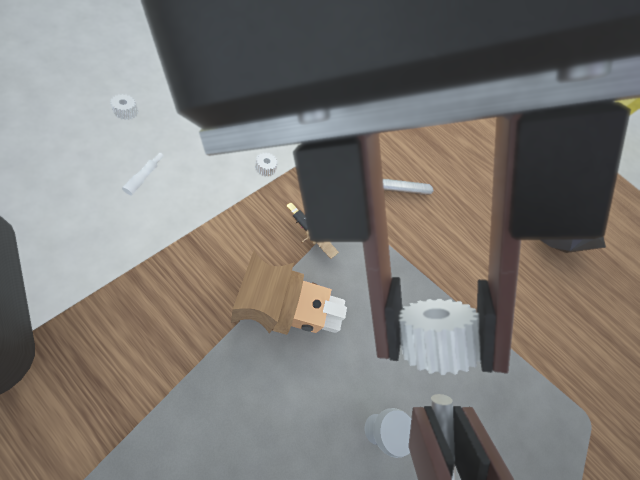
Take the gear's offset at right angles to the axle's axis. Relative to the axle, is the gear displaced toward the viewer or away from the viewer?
Toward the viewer

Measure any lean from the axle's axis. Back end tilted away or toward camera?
toward

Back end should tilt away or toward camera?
away

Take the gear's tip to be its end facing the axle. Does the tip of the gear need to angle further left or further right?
Further left
